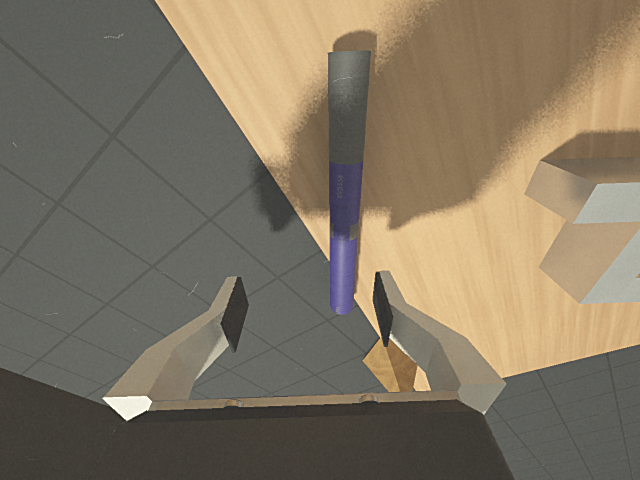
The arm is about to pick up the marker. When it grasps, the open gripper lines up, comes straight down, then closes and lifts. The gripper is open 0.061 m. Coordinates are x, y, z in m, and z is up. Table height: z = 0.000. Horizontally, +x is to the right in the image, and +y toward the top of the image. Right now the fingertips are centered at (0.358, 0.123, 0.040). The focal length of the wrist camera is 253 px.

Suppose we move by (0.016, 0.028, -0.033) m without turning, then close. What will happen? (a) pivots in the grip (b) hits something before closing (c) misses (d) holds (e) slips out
d

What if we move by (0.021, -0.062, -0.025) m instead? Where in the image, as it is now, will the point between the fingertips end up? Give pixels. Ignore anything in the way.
(342, 326)

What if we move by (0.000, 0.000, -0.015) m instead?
(309, 267)

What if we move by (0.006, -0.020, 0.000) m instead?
(322, 315)
